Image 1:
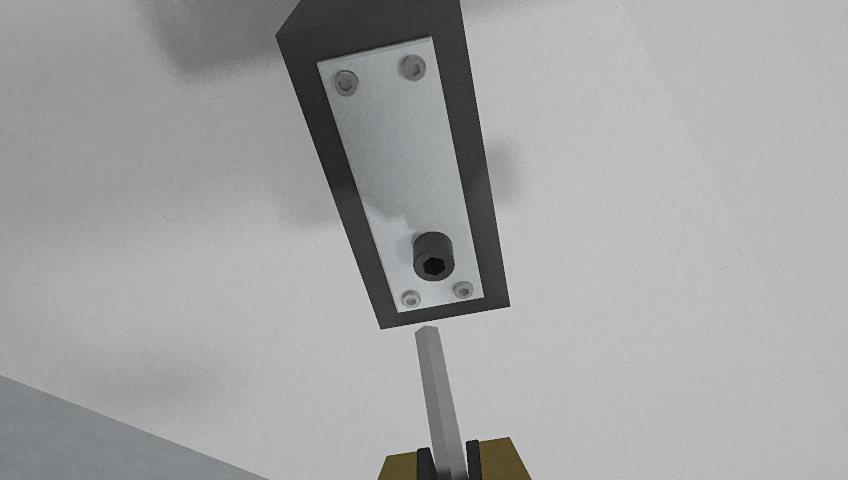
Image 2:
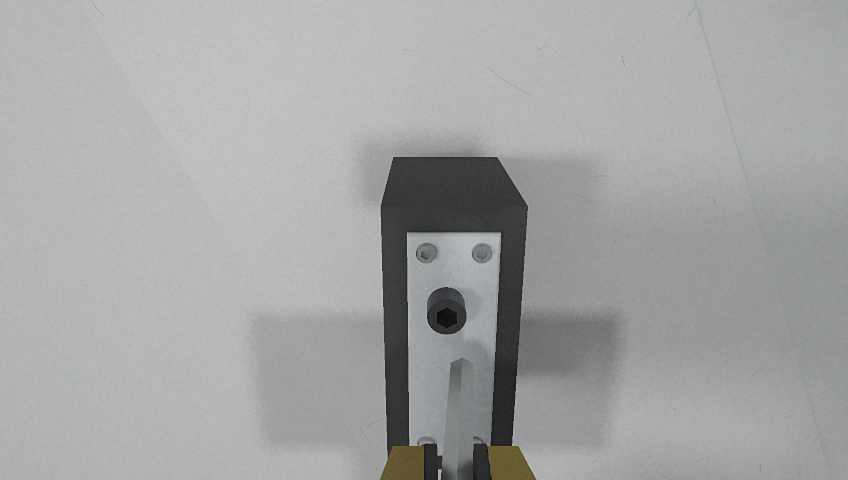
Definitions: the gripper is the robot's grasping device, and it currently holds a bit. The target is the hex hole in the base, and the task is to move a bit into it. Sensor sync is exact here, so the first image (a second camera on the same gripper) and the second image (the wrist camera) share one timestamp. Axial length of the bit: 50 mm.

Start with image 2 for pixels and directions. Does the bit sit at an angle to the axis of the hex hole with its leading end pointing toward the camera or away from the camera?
Away
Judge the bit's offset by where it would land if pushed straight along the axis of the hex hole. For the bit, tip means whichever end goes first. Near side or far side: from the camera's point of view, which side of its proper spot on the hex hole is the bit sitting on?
Far side
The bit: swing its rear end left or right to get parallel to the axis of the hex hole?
Right
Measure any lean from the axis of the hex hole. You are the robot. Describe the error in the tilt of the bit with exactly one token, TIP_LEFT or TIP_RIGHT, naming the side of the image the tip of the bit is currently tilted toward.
TIP_RIGHT
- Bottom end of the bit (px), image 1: (427, 333)
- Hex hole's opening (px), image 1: (434, 266)
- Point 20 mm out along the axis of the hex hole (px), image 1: (437, 316)
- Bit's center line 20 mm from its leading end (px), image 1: (440, 405)
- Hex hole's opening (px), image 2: (446, 317)
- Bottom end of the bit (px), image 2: (462, 368)
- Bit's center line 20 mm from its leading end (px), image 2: (459, 415)
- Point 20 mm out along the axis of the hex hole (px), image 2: (450, 355)
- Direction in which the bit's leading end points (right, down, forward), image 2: [0.09, -0.27, 0.96]
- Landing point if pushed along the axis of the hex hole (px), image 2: (456, 319)
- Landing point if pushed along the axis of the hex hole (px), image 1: (424, 267)
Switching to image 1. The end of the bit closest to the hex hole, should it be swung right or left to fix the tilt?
It should be swung right.
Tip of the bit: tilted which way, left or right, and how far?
5.7° to the left
